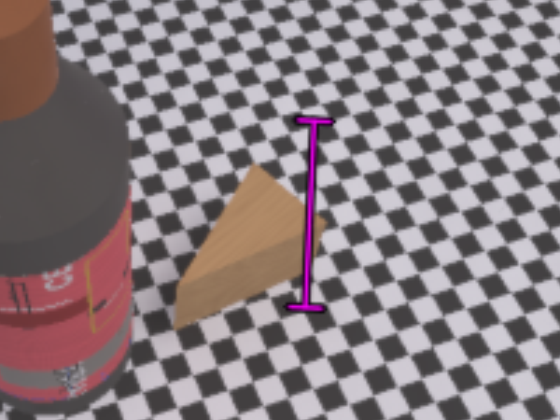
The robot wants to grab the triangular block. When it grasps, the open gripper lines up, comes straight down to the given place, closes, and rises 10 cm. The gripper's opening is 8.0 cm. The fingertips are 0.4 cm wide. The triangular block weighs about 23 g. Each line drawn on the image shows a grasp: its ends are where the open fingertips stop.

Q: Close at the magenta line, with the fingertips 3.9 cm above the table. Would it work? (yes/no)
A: no
